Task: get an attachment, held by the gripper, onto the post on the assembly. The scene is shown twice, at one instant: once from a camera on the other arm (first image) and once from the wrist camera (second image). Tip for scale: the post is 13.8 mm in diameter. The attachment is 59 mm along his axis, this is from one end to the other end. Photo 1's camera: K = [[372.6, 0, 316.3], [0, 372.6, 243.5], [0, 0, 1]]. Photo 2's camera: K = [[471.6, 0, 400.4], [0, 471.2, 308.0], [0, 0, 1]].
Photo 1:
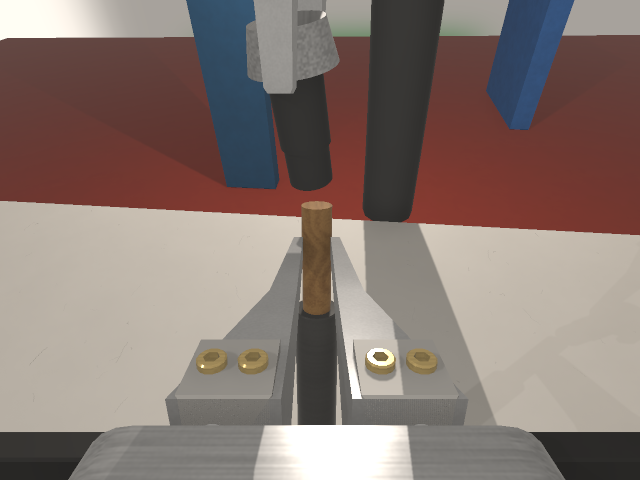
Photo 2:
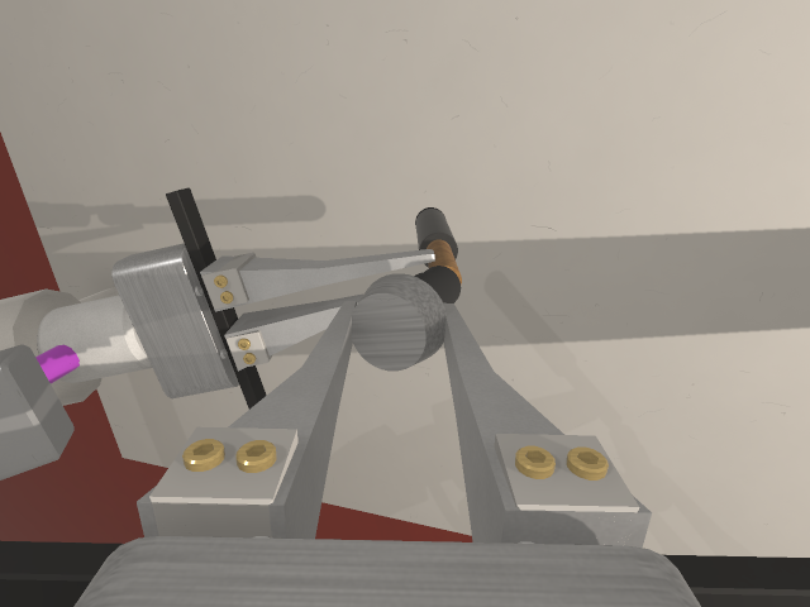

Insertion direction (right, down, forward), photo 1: [0.00, 0.93, 0.36]
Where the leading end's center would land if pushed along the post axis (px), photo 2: (438, 277)
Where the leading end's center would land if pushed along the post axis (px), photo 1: (311, 207)
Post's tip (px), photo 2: (446, 281)
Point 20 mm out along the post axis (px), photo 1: (316, 159)
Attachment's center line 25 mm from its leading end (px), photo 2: (421, 302)
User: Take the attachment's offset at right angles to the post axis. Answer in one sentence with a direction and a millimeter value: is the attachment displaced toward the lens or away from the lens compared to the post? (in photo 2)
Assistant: It is displaced 2.4 mm toward the lens.
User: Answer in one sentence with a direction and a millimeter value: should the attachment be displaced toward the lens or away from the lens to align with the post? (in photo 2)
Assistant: It should be displaced 2.4 mm away from the lens.
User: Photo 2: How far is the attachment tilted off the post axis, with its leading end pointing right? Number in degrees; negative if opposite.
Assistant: 19
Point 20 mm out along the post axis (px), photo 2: (450, 296)
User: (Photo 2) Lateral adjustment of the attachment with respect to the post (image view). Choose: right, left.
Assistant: Right
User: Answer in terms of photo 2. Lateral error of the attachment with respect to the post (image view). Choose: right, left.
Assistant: Left
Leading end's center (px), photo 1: (311, 179)
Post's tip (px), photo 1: (316, 205)
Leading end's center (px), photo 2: (440, 286)
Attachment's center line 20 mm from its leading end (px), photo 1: (304, 135)
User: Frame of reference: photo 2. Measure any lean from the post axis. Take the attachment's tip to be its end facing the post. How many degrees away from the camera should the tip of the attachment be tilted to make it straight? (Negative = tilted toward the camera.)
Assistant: -9°
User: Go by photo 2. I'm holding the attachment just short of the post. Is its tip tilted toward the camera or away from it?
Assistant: Away from the camera.
